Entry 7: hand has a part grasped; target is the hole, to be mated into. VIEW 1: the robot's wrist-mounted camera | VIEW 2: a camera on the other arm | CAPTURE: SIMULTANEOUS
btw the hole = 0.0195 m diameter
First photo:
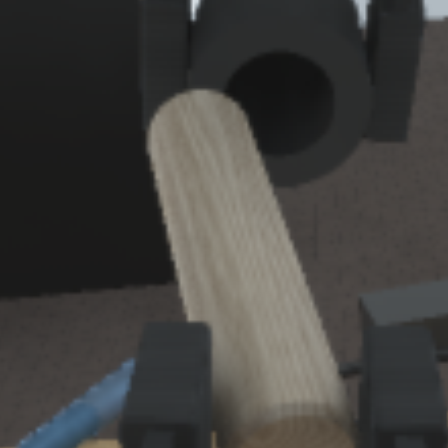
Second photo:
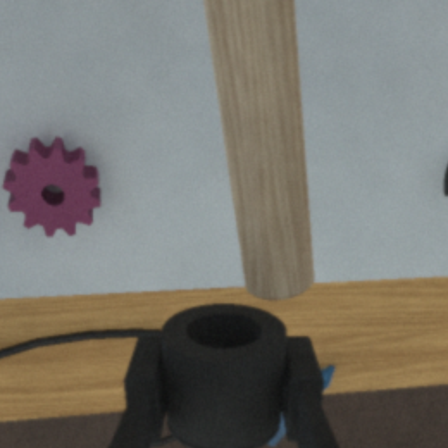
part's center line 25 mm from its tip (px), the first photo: (219, 210)
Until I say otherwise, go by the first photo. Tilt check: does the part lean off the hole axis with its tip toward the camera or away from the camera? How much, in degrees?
1° away
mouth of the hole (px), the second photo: (224, 329)
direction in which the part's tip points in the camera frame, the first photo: [-0.16, -0.63, 0.76]
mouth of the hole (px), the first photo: (279, 105)
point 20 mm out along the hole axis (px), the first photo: (281, 162)
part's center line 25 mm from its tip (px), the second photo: (268, 182)
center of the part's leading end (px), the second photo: (280, 286)
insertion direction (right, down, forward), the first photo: [0.00, -0.66, 0.76]
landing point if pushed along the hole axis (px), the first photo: (199, 102)
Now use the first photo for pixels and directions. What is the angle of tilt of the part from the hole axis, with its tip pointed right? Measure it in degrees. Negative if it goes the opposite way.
-9
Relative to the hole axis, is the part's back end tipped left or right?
right
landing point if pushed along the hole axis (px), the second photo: (277, 329)
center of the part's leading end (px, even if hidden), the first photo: (197, 134)
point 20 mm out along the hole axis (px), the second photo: (224, 254)
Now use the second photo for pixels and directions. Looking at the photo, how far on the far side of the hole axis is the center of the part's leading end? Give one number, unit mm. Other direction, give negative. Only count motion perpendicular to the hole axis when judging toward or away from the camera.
0.9
